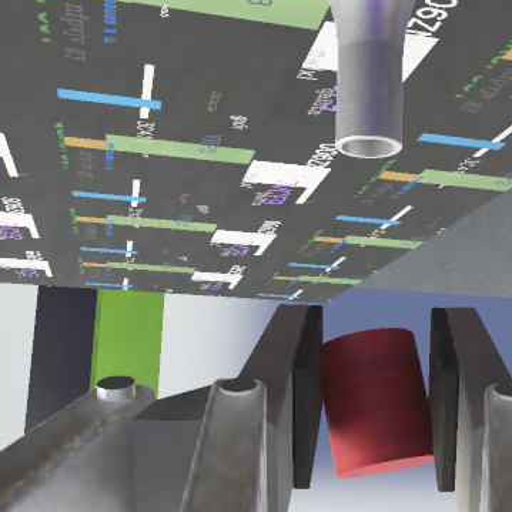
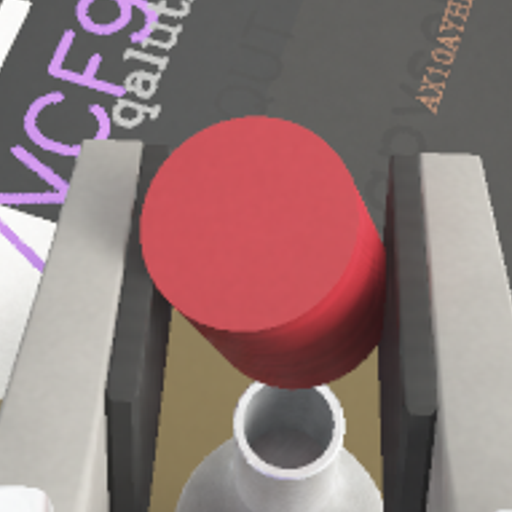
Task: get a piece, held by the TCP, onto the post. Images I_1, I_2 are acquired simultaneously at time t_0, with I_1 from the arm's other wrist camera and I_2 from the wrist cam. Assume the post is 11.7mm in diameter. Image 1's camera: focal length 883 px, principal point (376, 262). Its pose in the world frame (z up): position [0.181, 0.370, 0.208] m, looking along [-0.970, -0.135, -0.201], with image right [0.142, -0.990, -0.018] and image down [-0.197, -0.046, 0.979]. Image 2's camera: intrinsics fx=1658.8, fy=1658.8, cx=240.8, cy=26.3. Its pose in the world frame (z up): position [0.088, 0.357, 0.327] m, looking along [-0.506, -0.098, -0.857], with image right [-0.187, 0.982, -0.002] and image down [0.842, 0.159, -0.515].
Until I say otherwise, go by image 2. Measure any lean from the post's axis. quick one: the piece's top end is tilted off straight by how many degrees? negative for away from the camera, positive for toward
+7.7°
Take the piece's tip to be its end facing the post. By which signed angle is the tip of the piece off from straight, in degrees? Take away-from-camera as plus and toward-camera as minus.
+7.7°
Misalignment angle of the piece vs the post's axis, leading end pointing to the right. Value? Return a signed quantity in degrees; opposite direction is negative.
11.5
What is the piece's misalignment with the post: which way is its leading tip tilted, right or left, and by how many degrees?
Right, 11.5 degrees
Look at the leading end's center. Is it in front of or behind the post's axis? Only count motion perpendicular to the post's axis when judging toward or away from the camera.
behind
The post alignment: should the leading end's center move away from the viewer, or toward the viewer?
toward
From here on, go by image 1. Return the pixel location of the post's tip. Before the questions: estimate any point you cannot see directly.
(368, 147)
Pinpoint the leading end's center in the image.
(364, 342)
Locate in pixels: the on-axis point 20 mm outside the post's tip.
(366, 259)
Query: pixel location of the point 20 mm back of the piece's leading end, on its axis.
(387, 461)
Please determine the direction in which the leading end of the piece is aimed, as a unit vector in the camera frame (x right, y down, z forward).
[-0.19, -0.93, 0.32]
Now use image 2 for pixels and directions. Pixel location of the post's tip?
(288, 423)
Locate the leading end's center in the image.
(298, 292)
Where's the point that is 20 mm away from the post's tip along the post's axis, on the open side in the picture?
(293, 357)
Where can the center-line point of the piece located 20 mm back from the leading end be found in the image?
(250, 224)
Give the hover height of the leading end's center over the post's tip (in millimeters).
34.2 mm
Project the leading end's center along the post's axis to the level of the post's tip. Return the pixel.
(289, 415)
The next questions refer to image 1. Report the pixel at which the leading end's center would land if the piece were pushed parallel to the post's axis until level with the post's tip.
(368, 149)
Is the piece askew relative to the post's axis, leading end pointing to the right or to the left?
left
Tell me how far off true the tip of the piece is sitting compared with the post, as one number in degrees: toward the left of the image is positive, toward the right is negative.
11.7°
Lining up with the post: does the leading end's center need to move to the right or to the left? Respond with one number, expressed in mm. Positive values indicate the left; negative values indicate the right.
0.0
